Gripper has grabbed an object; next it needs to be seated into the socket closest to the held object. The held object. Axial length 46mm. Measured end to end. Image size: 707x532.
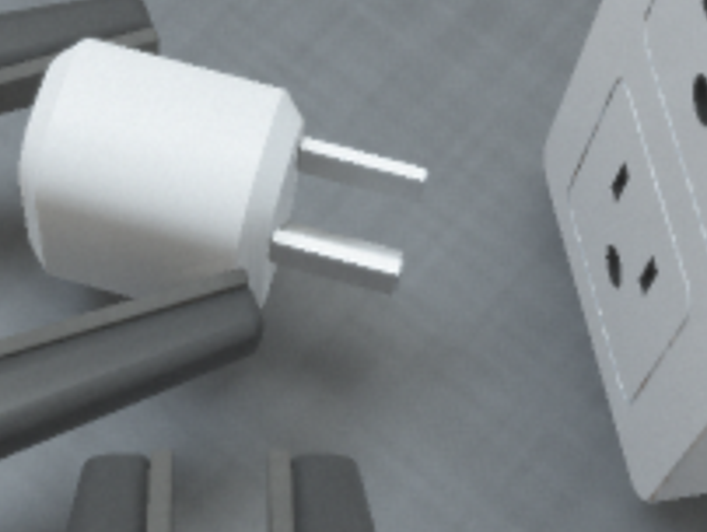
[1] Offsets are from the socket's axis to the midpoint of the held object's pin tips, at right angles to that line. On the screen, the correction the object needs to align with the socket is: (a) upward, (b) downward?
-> (b) downward

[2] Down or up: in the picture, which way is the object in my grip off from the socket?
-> up

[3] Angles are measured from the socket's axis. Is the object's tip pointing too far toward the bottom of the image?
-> Yes

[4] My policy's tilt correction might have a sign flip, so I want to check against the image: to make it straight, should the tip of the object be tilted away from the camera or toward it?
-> The tip should be tilted away from the camera.

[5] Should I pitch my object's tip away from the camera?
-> Yes.
